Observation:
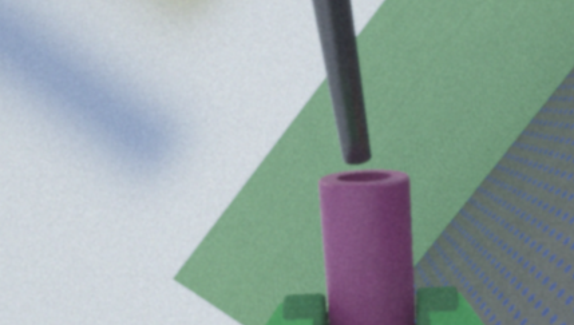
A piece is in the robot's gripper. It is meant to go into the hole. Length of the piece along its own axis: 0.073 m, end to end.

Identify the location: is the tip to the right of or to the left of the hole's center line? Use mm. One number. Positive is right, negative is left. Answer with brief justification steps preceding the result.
Tip at (357, 157), hole at (364, 176)
Gap along the axis ≈ 3.0 mm
Pushed straight in, it lands at (358, 175)
Its miss has a component of 5.9 px left
Scale that way ≈ 5.81 px/mm
Offset = 5.9 / 5.81 = 1.0 mm
Answer: -1.0
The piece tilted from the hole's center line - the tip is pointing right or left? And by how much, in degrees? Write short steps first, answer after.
Tip at (357, 157)
20 mm back along its center line: (338, 44)
If it were straight, that would be at (349, 36)
The difference has a component of 11.1 px left
At about 6.29 px/mm, that's 11.1 / 6.29 = 1.8 mm
Its back end leans asin(1.8 / 20) = 5° that way, so its tip points right
Answer: Right, 5 degrees
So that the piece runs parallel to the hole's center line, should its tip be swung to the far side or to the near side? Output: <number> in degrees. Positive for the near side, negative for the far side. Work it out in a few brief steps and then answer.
If it were straight, the piece would be seen about 81° from end-on
It's seen about 62° from end-on
Its back end leans 81 - 62 = 19° to the near side, so its tip points to the far side
Answer: 19
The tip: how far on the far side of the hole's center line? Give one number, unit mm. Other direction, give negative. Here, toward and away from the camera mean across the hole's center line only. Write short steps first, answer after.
Tip at (357, 157), hole at (364, 176)
Gap along the axis ≈ 3.0 mm
Pushed straight in, it lands at (358, 175)
Its miss has a component of 2.0 px to the far side
Scale that way ≈ 1.02 px/mm
Offset = 2.0 / 1.02 = 2.0 mm
Answer: 2.0
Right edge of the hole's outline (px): (391, 175)
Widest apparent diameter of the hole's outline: 55 px
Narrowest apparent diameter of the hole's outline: 10 px
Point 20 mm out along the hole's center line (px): (357, 55)
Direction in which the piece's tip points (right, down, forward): [0.08, 0.79, 0.60]
